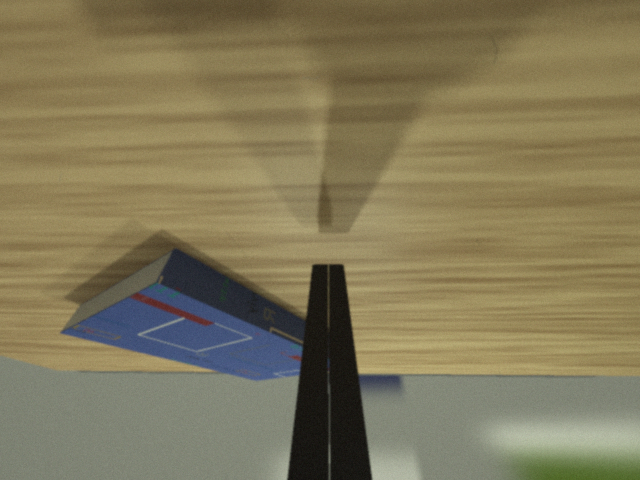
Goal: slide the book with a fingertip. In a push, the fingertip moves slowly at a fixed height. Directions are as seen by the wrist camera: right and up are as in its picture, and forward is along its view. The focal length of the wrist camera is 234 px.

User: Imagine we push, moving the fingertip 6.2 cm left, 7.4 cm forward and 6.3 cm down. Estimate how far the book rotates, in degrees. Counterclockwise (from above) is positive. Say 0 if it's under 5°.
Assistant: 0

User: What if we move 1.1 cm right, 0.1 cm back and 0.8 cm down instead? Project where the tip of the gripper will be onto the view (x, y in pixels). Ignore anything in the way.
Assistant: [354, 288]

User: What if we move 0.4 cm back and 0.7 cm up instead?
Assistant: [328, 253]

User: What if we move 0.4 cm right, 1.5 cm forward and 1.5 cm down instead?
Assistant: [335, 295]

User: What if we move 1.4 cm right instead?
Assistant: [360, 269]
